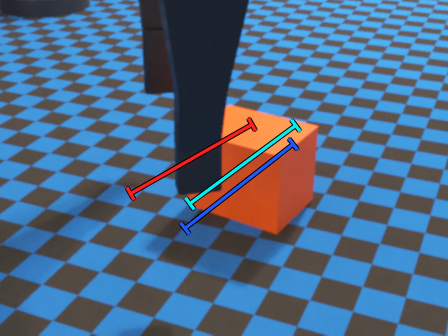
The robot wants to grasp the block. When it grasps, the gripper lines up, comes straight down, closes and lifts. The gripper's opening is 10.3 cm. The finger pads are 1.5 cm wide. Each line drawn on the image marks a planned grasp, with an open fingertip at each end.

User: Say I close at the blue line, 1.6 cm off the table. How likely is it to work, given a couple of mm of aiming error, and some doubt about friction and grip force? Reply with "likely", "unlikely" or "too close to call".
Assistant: likely
